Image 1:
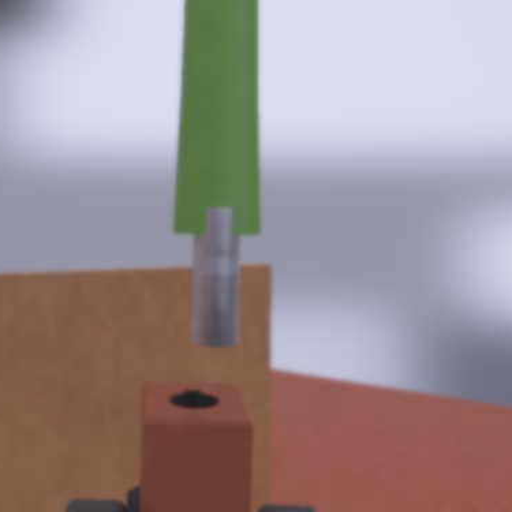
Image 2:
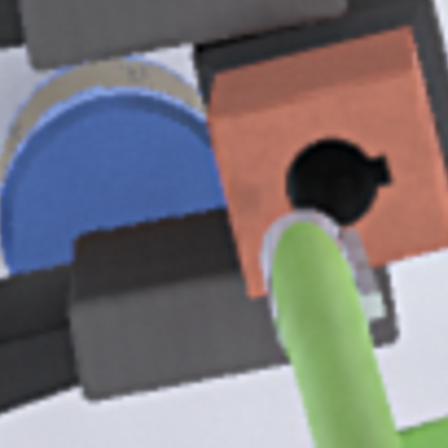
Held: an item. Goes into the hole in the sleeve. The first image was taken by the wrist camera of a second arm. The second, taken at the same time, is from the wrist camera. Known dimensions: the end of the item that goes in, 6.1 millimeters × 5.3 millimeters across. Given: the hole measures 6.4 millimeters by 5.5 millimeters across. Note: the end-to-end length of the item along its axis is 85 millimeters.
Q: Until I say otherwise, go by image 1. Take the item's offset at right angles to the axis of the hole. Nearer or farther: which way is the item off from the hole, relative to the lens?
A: Nearer
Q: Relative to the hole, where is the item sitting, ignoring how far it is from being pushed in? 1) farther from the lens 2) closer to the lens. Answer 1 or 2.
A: 2
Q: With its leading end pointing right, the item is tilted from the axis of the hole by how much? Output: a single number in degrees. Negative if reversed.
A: 1
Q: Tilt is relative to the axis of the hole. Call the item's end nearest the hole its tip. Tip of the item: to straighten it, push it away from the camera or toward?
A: Away
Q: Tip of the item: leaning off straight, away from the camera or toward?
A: Toward
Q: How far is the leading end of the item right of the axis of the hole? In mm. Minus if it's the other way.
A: 2
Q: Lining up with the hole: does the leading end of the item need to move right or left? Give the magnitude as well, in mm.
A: left, 2 mm
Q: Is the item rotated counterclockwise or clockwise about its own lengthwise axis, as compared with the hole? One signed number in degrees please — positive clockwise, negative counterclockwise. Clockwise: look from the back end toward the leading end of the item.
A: -1
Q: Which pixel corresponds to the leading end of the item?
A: (214, 343)
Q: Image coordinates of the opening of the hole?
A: (194, 400)
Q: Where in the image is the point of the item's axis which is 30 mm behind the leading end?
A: (220, 75)
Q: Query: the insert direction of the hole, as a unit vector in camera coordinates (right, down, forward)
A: [-0.03, 1.00, 0.09]
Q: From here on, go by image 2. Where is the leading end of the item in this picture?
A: (303, 252)
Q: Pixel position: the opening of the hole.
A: (331, 183)
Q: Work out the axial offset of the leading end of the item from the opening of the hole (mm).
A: 7 mm
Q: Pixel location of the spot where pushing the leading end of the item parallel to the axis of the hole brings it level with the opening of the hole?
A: (305, 221)
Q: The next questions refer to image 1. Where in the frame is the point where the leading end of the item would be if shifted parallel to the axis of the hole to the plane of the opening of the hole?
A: (212, 407)
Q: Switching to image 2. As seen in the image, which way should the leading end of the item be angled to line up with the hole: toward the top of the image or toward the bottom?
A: top
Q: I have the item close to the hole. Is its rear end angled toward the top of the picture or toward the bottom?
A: Top
